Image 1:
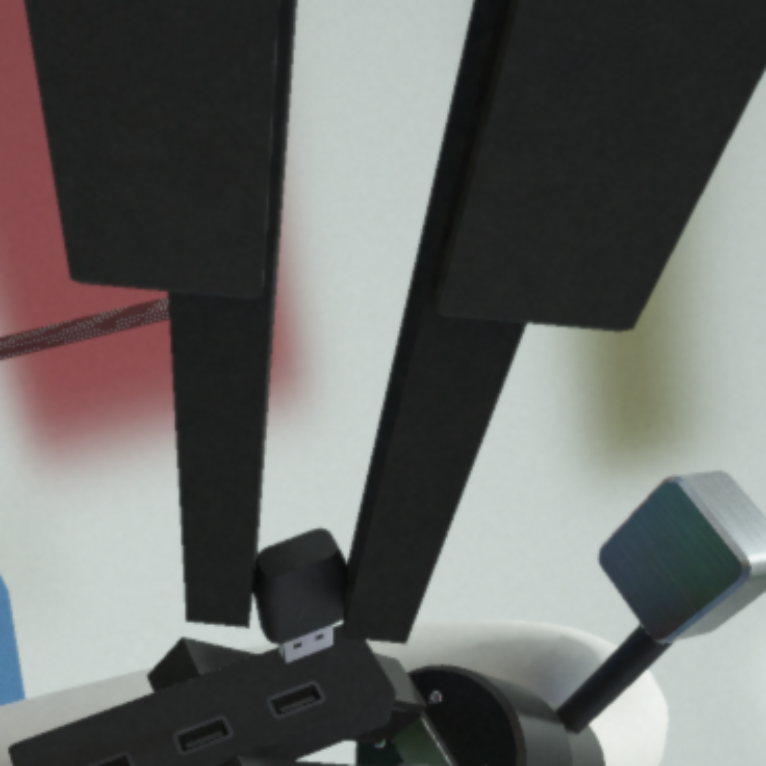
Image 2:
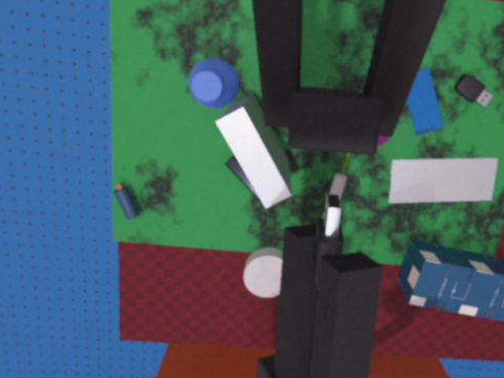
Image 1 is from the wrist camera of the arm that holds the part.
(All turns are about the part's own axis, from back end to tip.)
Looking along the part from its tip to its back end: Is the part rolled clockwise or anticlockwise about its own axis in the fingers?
Clockwise

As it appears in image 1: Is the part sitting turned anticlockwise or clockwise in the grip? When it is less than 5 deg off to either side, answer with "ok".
Anticlockwise

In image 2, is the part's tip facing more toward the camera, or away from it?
Toward
